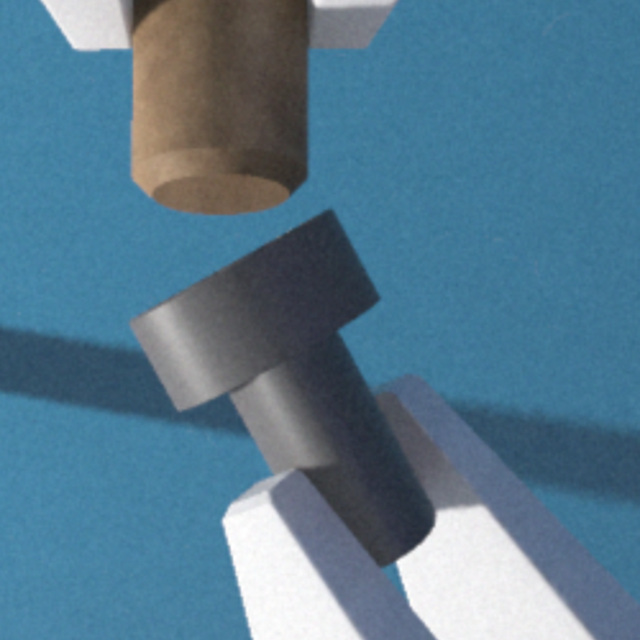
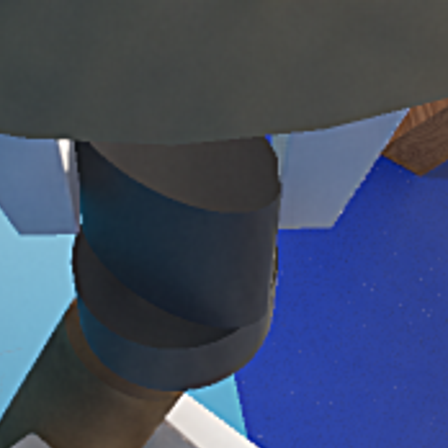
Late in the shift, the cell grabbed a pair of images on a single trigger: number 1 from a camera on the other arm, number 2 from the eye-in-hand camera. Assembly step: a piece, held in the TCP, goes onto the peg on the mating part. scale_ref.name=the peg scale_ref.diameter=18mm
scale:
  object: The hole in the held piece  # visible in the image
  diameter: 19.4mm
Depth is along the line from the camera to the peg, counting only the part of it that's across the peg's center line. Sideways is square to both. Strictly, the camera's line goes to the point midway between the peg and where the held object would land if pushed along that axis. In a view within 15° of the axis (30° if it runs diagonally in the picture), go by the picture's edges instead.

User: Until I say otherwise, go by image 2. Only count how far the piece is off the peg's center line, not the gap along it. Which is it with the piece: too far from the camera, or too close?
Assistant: Too close to the camera, 1.3 mm.
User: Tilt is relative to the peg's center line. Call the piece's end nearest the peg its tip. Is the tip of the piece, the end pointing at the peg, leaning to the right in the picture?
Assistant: Yes
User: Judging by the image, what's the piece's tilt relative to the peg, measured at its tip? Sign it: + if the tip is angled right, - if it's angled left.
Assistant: 18°
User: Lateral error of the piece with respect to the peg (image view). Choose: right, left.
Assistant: Right
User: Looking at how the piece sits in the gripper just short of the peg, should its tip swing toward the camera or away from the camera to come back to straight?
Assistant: Its tip should swing 27° toward the camera.
